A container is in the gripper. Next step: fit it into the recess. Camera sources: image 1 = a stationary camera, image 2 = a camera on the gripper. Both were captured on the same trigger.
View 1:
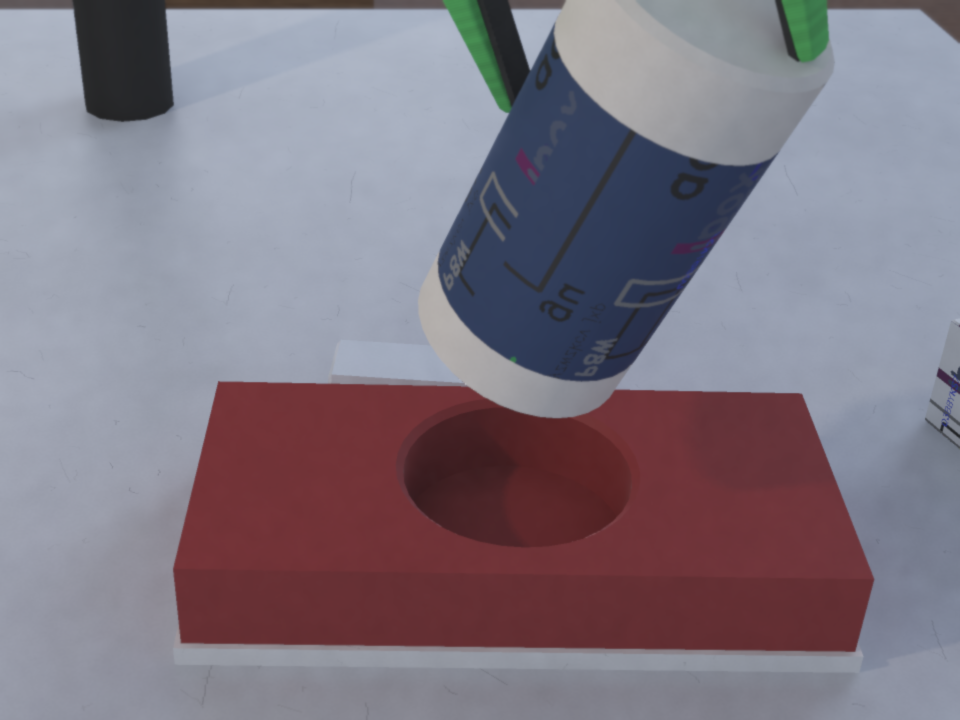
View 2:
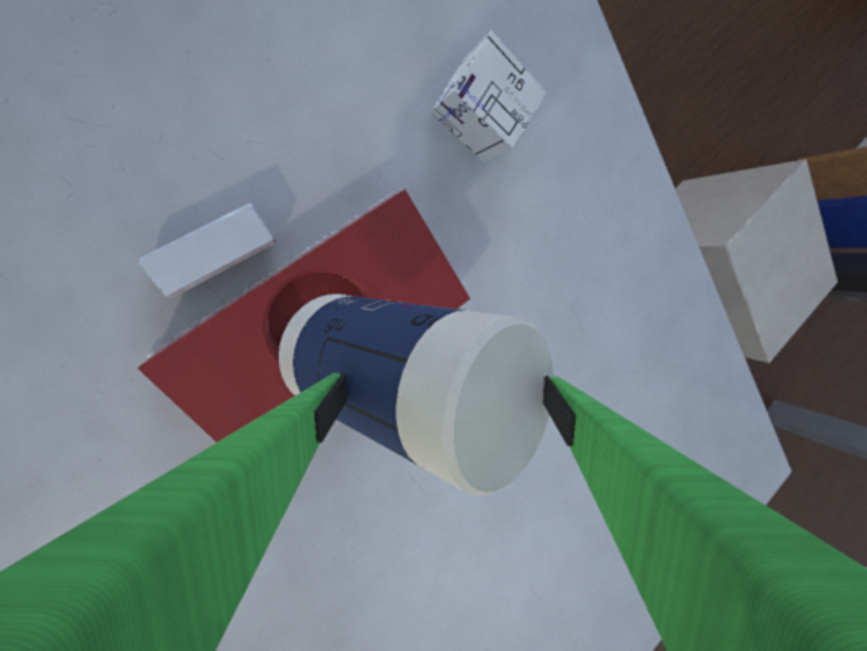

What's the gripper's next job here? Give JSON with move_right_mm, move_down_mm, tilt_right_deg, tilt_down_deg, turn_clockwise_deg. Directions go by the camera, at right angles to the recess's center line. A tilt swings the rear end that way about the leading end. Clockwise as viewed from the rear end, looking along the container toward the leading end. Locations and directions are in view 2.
{"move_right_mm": 0.4, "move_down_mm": -4.4, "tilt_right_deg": -23, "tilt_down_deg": 1, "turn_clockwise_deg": 0}
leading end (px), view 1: (517, 337)
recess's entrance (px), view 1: (518, 466)
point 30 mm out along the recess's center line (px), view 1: (524, 374)
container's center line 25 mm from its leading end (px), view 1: (559, 268)
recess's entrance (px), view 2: (324, 325)
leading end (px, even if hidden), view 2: (333, 350)
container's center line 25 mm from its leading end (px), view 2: (362, 359)
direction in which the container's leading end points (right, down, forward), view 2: [-0.71, -0.12, 0.70]
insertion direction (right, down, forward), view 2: [-0.38, -0.18, 0.91]
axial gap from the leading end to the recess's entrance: 43.2 mm
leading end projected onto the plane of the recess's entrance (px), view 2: (324, 333)
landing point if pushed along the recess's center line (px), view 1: (508, 474)
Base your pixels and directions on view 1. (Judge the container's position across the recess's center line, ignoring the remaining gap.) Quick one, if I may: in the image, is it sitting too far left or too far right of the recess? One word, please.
left
